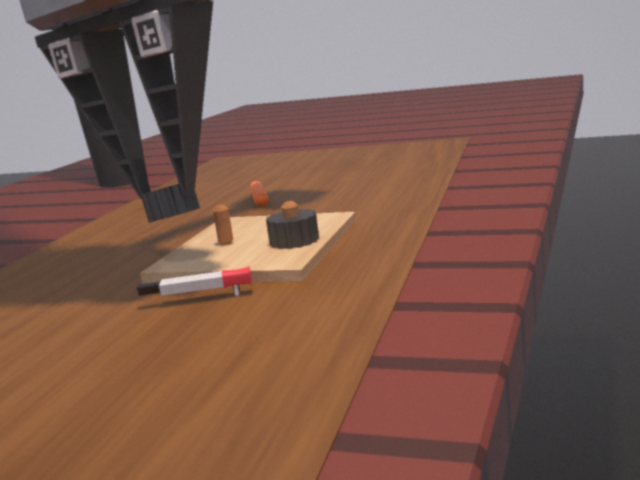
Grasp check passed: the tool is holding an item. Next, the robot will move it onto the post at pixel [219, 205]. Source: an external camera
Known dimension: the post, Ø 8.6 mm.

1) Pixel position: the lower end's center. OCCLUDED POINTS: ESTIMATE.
(174, 215)
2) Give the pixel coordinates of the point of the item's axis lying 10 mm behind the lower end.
(169, 196)
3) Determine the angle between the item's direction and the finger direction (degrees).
11°
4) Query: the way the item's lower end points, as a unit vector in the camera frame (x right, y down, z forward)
[0.28, 0.96, 0.07]
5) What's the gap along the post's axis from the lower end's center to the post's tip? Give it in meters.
0.0037 m
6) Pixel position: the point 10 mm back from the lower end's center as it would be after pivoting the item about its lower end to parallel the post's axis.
(171, 196)
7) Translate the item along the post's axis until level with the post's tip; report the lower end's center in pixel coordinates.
(176, 222)
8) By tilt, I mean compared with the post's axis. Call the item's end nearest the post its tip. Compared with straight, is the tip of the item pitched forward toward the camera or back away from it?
The tip is pitched forward toward the camera.
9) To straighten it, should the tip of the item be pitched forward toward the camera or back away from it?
The tip should be pitched back away from the camera.
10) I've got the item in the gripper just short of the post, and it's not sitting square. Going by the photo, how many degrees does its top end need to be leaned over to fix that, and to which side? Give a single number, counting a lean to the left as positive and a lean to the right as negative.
-7°
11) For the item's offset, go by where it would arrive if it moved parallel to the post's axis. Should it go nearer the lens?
No
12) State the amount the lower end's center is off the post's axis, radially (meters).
0.0323 m
